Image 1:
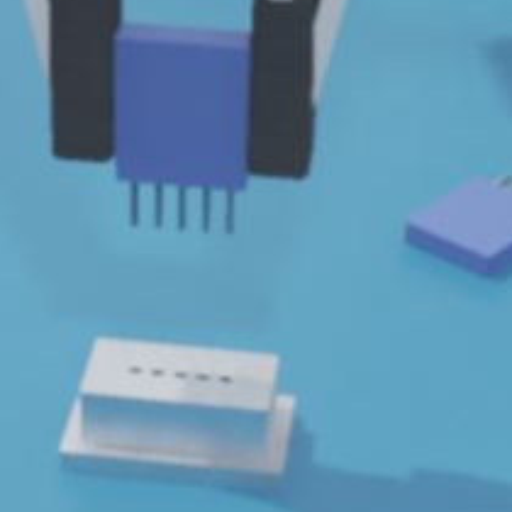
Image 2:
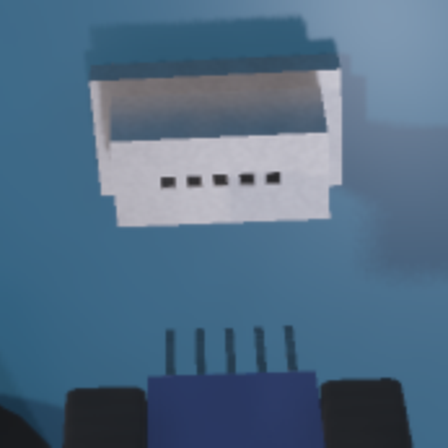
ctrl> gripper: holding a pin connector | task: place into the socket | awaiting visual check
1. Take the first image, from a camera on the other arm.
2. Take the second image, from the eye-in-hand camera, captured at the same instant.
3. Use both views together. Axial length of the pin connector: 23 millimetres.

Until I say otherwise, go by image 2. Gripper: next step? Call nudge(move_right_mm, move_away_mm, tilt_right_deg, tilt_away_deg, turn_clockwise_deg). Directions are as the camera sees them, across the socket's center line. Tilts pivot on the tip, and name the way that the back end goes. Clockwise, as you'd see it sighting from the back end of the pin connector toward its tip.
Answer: nudge(0.1, -0.1, 0, 0, 0)

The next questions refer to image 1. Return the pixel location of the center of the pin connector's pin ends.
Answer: [182, 228]

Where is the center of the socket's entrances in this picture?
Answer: [180, 373]

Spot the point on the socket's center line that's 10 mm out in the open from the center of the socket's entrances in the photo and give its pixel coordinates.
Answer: [181, 297]

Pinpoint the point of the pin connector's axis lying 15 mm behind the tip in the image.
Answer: [183, 101]

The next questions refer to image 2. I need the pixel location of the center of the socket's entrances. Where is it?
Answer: [220, 180]

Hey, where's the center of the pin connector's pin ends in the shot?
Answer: [229, 330]

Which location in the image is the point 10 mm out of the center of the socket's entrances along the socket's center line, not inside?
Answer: [225, 255]

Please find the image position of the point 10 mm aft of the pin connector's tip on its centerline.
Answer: [234, 427]

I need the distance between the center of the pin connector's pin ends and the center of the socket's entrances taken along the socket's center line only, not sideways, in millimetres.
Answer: 18.8 mm

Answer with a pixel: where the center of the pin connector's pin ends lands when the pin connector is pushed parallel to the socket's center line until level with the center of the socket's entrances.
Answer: [220, 181]

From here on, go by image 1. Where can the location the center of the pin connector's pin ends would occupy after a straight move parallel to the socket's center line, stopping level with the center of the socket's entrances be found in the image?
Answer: [179, 373]
